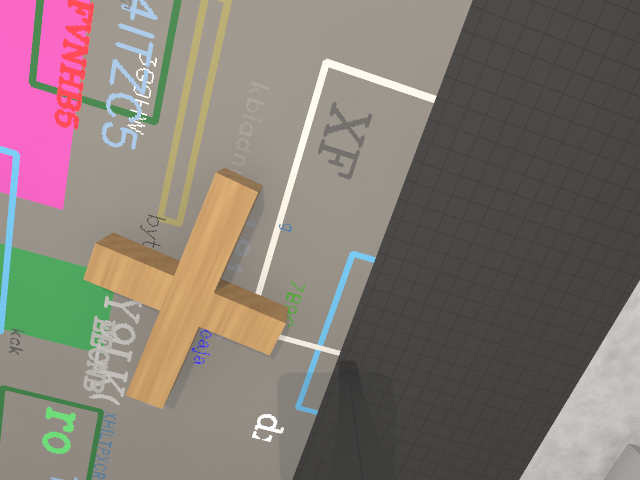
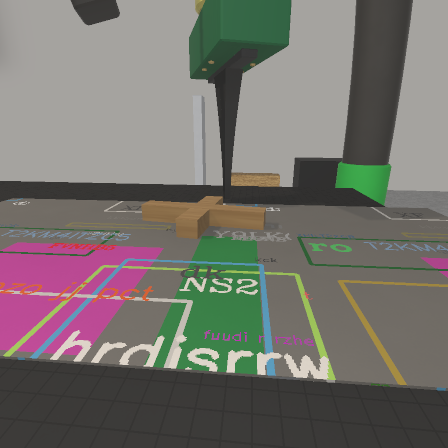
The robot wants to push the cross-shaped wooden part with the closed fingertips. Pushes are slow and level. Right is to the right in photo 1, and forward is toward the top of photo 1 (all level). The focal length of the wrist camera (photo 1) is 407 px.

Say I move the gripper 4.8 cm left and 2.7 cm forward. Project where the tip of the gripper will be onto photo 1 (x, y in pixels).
(237, 312)

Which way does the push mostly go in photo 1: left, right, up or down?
left

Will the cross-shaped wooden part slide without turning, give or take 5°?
Yes
